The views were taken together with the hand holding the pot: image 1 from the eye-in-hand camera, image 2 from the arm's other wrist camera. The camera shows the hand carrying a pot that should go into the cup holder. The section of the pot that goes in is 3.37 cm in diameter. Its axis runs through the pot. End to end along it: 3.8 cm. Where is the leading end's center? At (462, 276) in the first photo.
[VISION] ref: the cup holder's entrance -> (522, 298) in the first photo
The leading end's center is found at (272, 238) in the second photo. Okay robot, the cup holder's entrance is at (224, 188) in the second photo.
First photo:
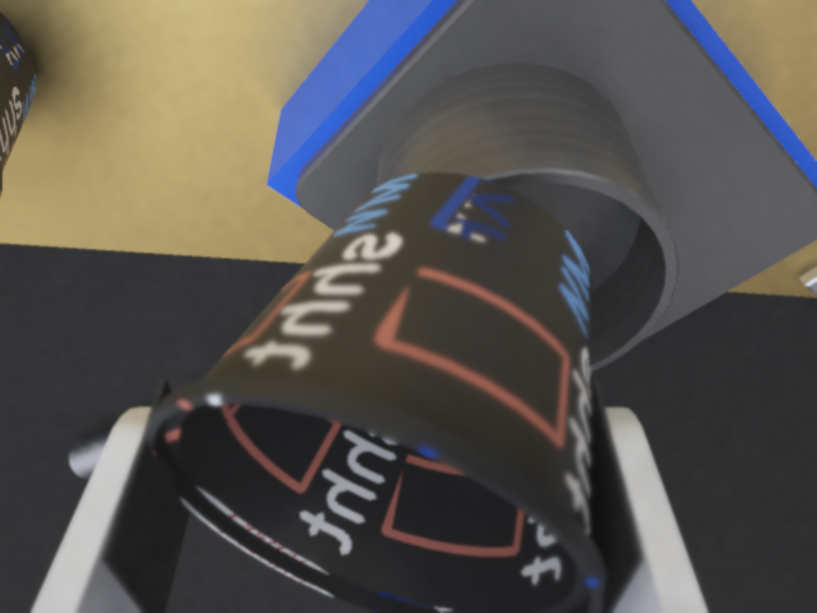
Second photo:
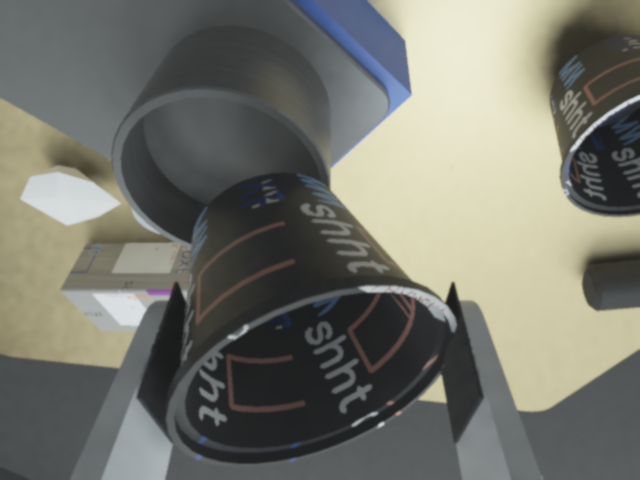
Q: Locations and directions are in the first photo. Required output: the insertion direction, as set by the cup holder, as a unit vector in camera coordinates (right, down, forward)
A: [0.00, -0.71, 0.70]

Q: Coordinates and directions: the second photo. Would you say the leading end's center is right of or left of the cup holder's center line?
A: right

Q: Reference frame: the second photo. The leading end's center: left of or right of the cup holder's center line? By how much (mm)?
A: 12 mm right

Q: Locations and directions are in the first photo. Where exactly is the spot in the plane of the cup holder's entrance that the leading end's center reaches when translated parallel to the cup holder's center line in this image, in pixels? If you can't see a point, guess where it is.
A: (460, 249)

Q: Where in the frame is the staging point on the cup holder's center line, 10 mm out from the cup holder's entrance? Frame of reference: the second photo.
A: (215, 220)

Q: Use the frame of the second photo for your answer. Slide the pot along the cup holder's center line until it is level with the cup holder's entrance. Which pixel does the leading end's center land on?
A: (274, 221)

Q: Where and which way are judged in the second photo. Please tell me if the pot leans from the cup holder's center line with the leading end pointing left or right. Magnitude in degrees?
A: 17° left

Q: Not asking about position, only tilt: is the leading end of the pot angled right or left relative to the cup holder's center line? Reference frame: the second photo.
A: left

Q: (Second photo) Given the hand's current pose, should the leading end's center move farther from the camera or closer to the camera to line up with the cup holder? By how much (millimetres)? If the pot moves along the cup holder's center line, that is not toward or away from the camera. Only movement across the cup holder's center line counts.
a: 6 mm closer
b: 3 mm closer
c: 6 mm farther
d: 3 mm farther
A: a

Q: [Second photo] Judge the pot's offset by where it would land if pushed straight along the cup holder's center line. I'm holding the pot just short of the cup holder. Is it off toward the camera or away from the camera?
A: It's off away from the camera.

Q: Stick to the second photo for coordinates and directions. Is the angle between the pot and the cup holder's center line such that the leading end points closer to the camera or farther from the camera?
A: farther

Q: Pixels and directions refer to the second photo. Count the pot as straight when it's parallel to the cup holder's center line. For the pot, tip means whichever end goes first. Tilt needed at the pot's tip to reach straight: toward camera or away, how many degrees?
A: Toward, 9°

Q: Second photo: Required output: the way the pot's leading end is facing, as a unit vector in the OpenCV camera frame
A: [-0.32, -0.63, 0.71]

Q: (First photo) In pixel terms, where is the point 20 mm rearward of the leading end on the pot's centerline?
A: (415, 397)

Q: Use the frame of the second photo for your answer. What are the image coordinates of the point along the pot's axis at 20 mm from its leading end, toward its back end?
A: (296, 307)

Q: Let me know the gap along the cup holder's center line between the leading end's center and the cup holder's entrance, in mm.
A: 6

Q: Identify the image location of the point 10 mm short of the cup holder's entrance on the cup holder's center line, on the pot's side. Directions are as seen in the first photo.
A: (531, 348)

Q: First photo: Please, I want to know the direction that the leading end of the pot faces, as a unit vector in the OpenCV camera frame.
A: [0.32, -0.72, 0.62]

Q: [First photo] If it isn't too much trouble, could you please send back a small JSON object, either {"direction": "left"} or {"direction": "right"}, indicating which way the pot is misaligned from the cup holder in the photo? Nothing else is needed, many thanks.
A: {"direction": "left"}

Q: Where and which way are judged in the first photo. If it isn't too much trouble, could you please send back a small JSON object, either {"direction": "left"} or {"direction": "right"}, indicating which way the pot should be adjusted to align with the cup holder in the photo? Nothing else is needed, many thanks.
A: {"direction": "right"}
